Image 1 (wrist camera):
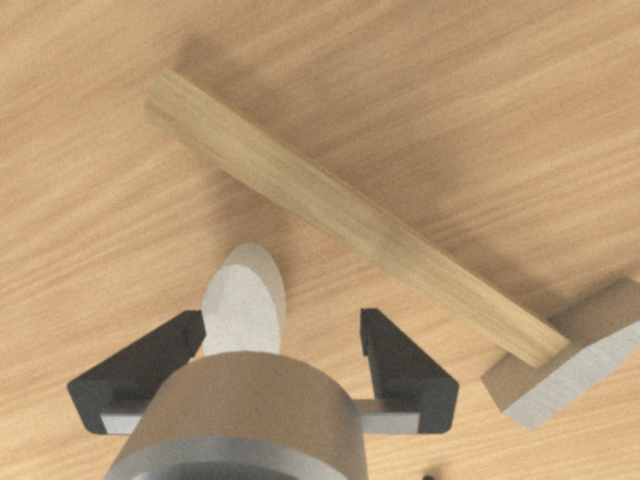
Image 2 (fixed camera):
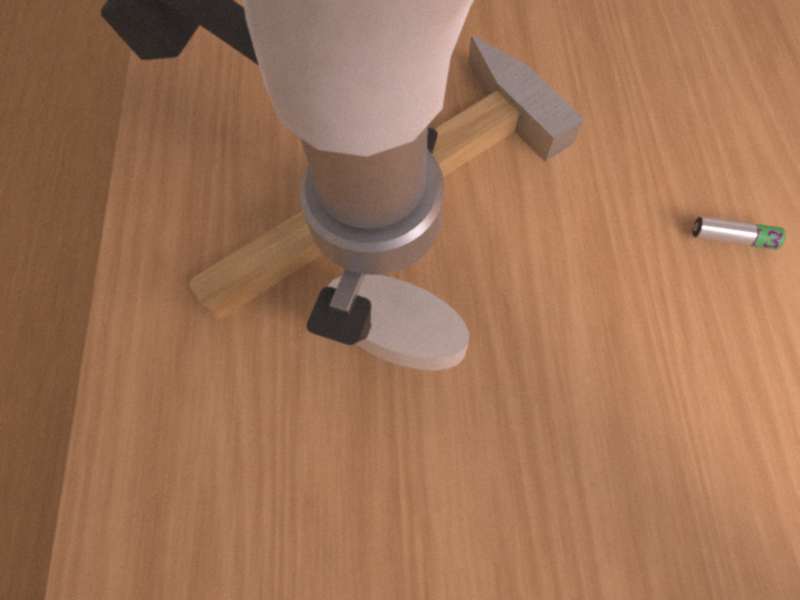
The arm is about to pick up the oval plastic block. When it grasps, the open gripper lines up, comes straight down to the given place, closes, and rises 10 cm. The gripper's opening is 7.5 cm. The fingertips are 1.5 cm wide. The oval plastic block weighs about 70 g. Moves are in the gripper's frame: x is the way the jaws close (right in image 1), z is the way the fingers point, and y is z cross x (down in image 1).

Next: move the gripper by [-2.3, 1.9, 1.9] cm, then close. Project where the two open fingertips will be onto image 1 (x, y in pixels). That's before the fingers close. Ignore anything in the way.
[182, 328] and [313, 327]

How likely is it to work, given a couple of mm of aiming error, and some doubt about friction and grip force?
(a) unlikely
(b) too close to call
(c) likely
c
